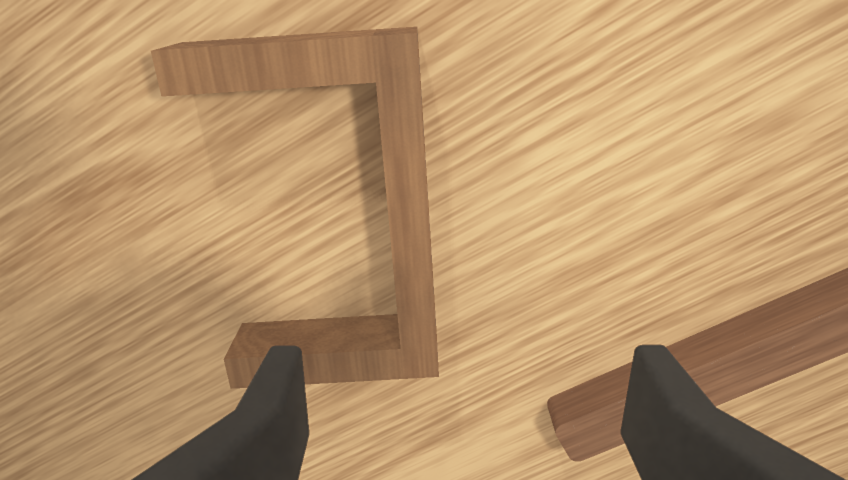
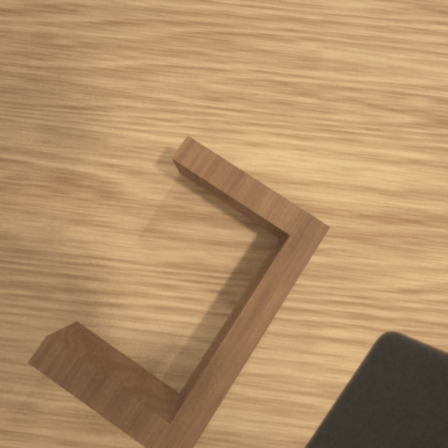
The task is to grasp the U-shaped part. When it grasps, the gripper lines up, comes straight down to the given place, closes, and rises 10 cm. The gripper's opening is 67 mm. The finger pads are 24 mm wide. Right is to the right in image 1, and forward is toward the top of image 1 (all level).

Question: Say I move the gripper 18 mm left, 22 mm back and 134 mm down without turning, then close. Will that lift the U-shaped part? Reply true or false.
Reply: false

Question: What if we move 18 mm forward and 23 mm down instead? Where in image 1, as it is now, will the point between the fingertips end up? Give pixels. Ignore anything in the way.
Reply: (459, 265)

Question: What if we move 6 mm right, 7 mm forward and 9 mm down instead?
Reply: (494, 339)

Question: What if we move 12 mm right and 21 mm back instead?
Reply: (516, 468)

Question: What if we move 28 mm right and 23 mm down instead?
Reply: (575, 332)

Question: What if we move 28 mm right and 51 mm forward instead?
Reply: (637, 153)

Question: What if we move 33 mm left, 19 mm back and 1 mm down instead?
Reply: (315, 460)

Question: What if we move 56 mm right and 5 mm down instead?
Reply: (723, 377)

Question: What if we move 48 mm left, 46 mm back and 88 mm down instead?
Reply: (318, 344)
